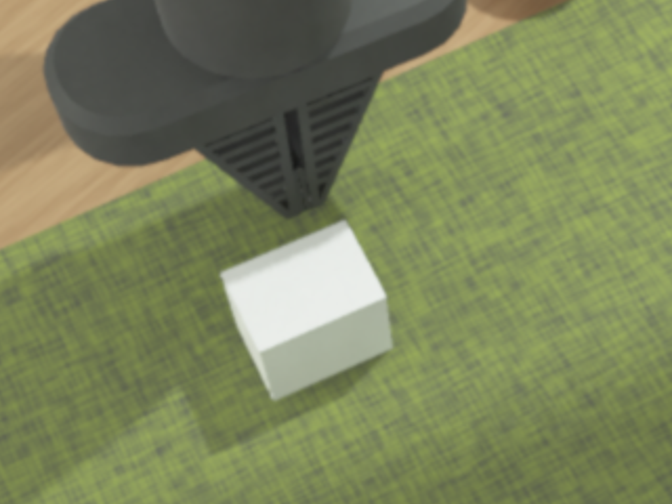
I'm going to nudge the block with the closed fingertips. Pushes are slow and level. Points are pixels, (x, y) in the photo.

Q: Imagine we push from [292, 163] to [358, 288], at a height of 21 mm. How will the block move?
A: It slides, and turns clockwise by about 35° (seen from above).
